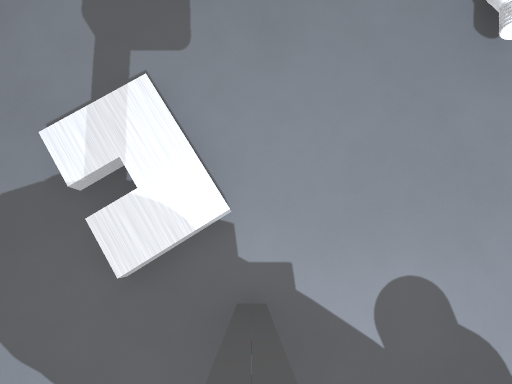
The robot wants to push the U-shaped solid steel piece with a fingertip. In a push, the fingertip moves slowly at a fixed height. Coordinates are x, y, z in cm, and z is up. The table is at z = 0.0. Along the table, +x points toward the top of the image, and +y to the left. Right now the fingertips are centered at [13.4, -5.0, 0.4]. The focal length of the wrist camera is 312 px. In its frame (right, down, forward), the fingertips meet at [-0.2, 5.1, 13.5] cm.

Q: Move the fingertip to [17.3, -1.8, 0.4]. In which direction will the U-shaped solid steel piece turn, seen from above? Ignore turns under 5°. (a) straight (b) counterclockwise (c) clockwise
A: a
